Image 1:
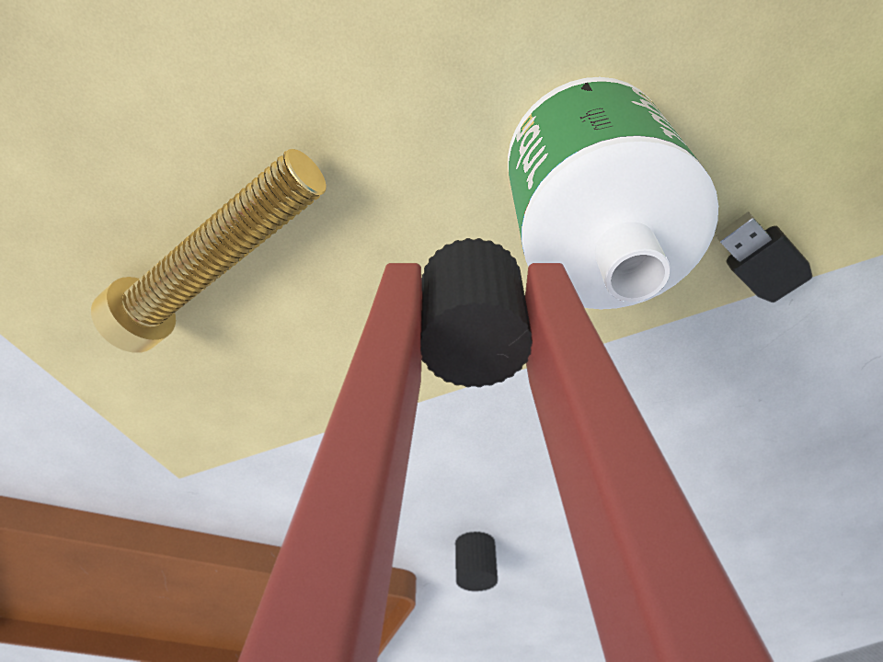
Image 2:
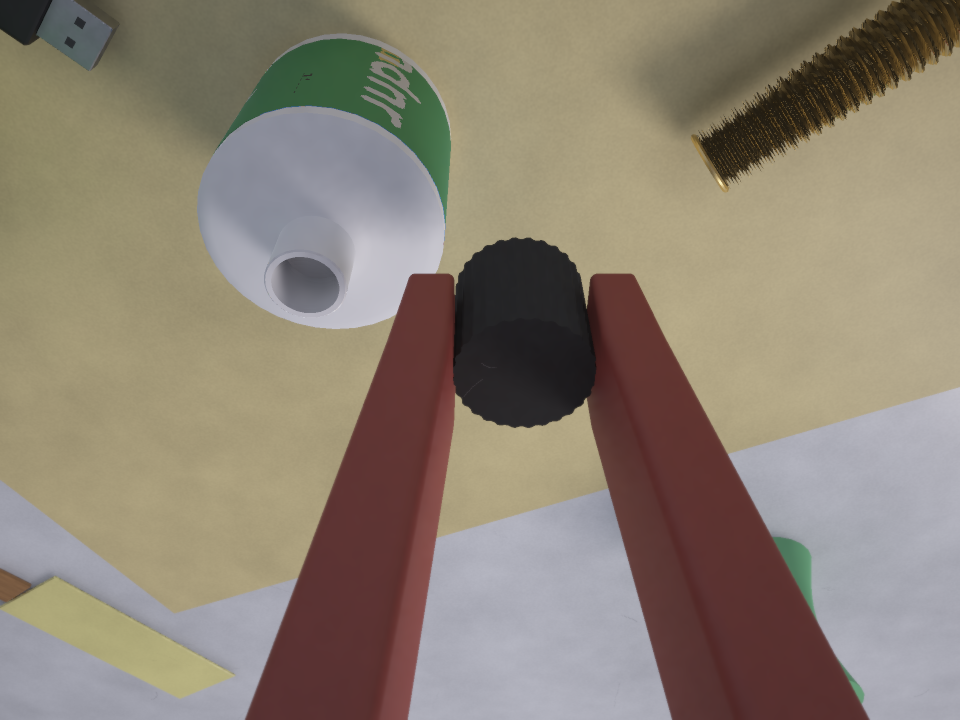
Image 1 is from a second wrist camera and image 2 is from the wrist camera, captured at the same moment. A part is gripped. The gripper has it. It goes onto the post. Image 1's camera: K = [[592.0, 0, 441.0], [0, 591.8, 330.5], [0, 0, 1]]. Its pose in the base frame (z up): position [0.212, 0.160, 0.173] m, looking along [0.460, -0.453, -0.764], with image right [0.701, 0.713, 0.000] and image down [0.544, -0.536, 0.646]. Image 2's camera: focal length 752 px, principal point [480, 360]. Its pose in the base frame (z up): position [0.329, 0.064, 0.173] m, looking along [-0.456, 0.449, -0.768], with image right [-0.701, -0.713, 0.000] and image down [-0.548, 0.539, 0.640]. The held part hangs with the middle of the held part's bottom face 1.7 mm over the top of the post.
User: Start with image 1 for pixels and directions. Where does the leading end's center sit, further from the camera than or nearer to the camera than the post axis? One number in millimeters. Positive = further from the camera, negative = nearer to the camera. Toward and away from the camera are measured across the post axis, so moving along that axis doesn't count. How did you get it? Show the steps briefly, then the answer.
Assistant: Image 1: leading end at [471, 280], post at [637, 277]
Image 2: leading end at [518, 292], post at [305, 285]
Let g be the gap along the axis, d the offset away from image 1's camera, and s the offset to the right in image 1
s ≈ -35.4 mm
In image 1 it looks -13.5 mm out along the axis: 0.63 g + 0.76 d + 0.16 s = -13.5
In image 2 it looks -10.3 mm out along the axis: 0.59 g - 0.61 d + 0.53 s = -10.3
Solving: g = 2.0 mm, d = -12.0 mm
Answer: -12.0
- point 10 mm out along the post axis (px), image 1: [649, 304]
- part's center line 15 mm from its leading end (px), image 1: [474, 323]
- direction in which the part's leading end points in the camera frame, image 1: [0.00, -0.65, 0.76]
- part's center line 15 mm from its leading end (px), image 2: [522, 346]
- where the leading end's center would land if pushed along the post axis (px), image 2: [518, 286]
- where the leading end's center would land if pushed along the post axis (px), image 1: [471, 276]
